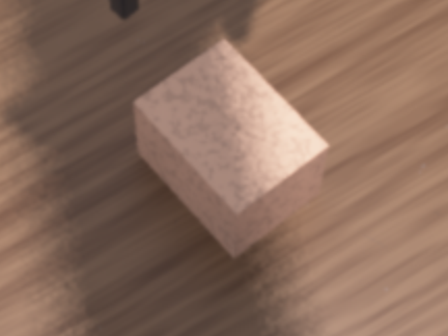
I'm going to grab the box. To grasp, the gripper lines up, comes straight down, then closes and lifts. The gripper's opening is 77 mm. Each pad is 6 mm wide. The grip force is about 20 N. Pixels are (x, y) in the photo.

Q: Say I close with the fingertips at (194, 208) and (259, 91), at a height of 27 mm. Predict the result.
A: It's held firmly, and lifts cleanly.
